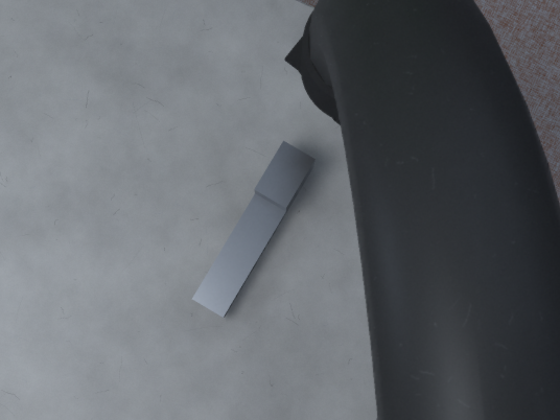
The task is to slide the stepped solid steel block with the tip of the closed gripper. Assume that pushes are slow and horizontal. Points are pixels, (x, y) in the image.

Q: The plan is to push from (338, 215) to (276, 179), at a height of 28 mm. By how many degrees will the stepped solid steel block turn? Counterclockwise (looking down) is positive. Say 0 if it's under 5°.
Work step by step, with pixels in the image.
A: In the image, it goes mostly left.
The center of mass is at (262, 215).
The push's line passes above the center of mass.
Pushing left, above the center of mass, turns it counterclockwise.
Answer: 18
